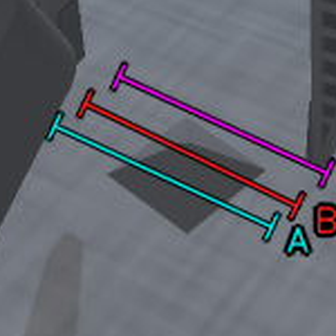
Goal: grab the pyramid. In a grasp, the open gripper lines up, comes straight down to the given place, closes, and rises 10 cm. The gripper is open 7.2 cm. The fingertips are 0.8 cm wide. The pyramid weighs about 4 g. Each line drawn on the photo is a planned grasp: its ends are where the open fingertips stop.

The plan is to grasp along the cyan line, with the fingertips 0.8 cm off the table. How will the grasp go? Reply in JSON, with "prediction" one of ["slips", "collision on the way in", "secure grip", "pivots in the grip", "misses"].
{"prediction": "misses"}
